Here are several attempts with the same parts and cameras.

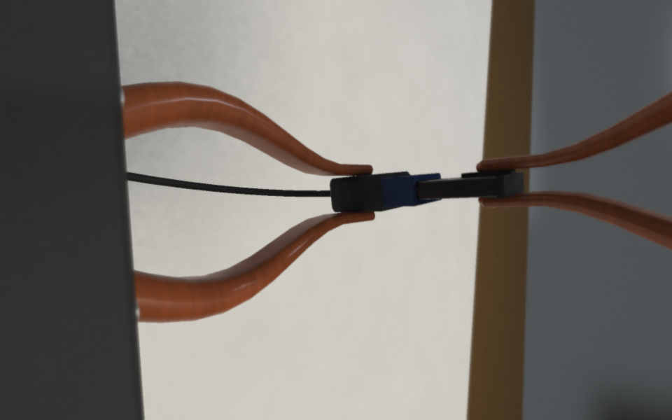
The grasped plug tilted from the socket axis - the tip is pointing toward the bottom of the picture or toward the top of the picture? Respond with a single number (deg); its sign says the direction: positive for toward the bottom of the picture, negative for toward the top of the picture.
0

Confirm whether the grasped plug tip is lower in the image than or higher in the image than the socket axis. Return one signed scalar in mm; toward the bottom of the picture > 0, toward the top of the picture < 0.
0

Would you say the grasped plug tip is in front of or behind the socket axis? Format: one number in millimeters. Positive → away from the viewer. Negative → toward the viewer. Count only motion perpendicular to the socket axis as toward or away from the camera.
0

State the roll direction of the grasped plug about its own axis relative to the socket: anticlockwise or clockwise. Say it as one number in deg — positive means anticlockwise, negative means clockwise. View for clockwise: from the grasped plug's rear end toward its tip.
0

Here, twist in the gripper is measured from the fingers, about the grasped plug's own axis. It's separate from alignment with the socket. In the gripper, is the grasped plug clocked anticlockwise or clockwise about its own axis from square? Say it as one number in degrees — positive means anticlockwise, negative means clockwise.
0

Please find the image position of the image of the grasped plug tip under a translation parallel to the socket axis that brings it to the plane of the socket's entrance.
[428, 188]

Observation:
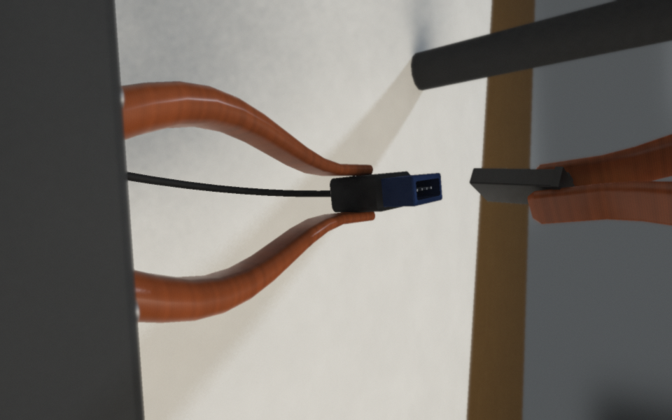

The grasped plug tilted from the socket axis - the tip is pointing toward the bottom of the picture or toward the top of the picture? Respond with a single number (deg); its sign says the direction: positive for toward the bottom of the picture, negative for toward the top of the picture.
-6

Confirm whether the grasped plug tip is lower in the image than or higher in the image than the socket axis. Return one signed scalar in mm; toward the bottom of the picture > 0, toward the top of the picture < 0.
0

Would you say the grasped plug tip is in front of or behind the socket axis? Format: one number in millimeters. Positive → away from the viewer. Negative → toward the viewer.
+14

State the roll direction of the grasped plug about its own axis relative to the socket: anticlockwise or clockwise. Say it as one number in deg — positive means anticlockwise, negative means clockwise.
-30

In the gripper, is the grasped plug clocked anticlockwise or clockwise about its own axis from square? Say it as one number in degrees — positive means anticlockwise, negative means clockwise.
+31

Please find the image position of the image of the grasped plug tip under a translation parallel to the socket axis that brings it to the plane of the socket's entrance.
[448, 187]

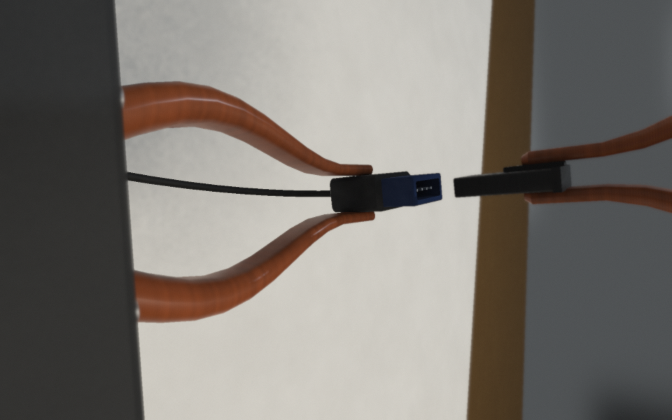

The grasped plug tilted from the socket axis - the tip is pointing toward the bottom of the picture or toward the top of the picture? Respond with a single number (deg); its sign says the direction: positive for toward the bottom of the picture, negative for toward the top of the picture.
+2

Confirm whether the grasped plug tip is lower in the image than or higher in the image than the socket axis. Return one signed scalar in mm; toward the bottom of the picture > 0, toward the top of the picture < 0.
0

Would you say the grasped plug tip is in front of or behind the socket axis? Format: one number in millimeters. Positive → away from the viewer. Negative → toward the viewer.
-5

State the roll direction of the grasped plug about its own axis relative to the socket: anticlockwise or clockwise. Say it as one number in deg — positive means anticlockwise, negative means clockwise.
0

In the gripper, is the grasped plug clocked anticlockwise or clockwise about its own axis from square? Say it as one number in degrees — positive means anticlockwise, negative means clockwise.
0

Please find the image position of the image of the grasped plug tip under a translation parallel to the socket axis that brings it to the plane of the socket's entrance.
[420, 188]

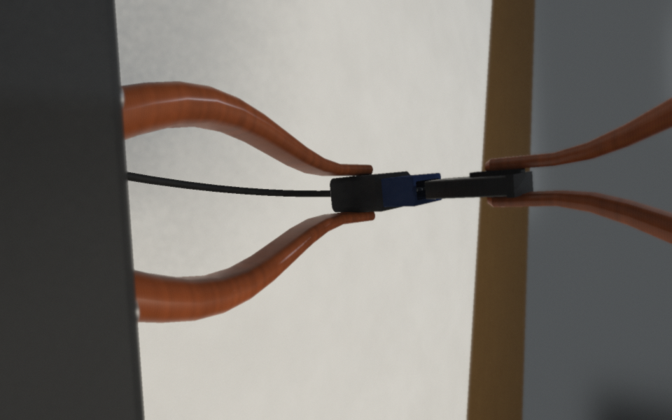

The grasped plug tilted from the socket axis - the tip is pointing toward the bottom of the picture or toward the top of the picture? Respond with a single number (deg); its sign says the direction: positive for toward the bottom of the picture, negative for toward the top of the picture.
0

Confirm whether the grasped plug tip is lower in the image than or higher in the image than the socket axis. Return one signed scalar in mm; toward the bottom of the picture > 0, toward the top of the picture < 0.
0

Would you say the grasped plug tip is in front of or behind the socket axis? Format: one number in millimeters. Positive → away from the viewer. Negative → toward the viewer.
0

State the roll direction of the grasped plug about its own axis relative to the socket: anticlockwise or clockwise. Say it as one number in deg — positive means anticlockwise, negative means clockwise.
0

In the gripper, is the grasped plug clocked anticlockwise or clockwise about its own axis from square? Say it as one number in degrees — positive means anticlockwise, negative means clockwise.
0

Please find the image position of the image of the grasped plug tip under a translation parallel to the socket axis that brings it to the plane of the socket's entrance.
[428, 188]

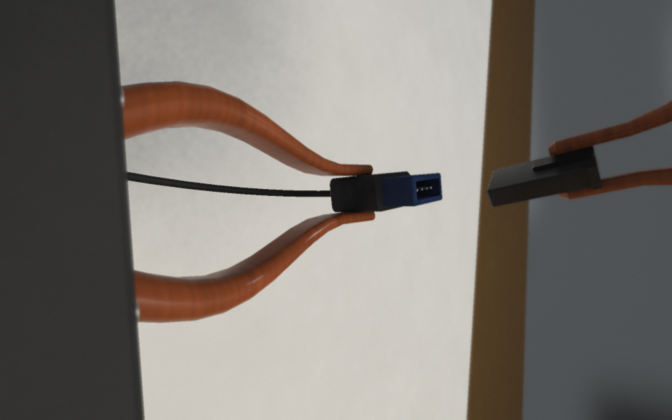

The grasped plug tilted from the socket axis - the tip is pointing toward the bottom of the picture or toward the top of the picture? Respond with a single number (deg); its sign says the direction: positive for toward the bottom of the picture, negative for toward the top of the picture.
+10

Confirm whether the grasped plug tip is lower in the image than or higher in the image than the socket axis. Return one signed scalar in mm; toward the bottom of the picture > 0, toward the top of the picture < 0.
+1

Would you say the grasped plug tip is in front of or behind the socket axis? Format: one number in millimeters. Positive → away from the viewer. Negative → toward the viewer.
+2

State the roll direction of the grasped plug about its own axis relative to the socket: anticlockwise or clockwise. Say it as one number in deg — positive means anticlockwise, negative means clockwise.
+22

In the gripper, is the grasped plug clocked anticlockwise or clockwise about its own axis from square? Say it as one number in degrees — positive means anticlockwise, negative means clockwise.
+22

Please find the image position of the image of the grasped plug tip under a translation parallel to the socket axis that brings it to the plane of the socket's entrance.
[431, 191]

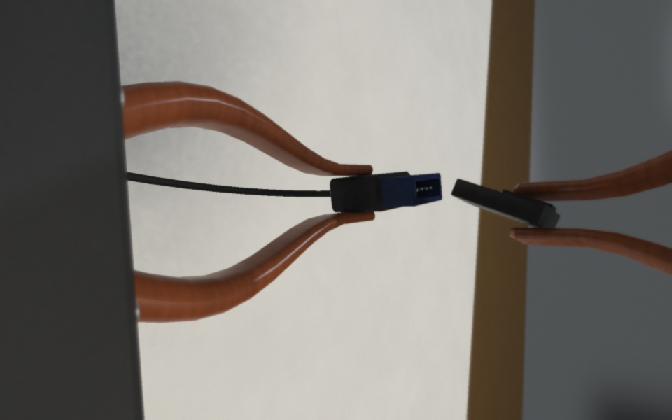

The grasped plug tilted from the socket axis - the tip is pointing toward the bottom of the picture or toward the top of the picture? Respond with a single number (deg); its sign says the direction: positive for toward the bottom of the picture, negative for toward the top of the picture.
-20

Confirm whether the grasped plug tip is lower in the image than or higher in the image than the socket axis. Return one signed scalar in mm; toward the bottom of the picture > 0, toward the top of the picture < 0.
+1

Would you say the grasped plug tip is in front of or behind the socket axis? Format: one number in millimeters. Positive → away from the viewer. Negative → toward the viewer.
+5

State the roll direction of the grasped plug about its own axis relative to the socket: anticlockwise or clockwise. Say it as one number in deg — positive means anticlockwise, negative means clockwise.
-18

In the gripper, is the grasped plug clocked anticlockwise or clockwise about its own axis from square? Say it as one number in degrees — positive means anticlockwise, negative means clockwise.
+4

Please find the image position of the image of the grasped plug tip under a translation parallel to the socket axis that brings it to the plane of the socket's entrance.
[435, 192]

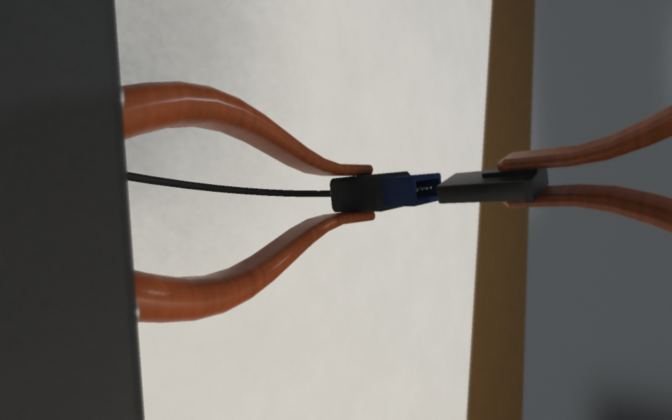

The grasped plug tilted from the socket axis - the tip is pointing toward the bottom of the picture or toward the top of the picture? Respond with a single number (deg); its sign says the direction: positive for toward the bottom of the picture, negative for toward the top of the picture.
0

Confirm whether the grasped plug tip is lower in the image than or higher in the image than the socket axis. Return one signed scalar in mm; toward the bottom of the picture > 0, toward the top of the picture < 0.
0

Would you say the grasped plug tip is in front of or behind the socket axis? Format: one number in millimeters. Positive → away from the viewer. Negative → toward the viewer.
-2

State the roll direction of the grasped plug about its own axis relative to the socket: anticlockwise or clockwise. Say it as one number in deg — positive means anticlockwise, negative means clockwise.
+12

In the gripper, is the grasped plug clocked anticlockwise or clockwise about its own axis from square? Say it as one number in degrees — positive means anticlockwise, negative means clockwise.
0

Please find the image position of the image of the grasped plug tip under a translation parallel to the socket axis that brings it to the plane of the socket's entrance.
[426, 189]

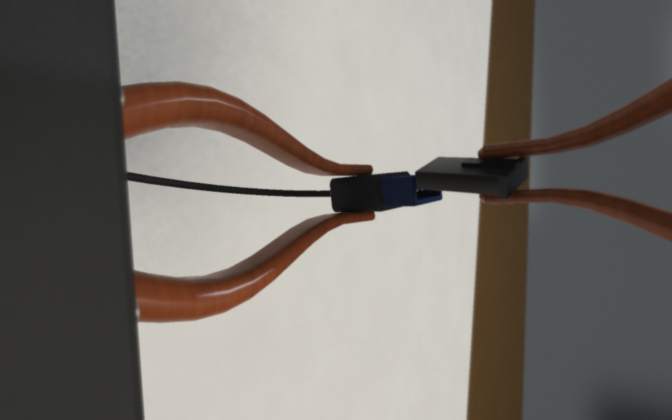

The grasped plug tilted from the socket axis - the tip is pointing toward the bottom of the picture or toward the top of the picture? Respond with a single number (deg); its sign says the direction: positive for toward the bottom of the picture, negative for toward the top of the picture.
-7

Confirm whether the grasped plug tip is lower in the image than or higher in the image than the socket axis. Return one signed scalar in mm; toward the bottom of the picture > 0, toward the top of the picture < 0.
-5

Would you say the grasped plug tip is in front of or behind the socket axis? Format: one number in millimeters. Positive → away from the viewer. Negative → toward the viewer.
-6

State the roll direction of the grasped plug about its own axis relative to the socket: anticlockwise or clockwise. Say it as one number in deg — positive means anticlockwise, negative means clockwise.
+15

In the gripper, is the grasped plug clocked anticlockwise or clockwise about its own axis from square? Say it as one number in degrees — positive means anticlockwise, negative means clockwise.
+20

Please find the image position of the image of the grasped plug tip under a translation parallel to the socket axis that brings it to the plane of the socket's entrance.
[417, 173]
